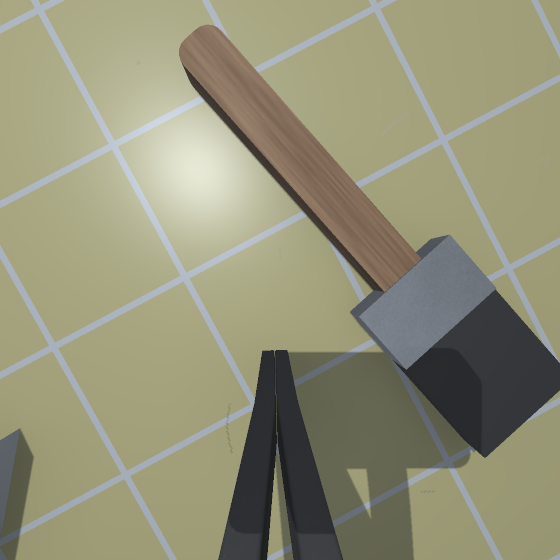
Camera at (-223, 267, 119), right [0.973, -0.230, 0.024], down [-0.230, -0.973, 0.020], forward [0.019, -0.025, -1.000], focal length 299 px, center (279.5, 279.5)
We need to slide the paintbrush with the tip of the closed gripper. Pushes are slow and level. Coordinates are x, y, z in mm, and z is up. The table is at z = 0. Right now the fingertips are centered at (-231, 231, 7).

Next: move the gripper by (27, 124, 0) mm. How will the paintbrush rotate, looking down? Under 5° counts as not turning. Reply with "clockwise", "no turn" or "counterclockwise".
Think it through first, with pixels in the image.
The push goes from (275, 371) to (267, 30).
In the image, it goes mostly up.
The center of mass is at (391, 269).
The push's line passes left of the center of mass.
Pushing up, left of the center of mass, turns it clockwise.
Answer: clockwise
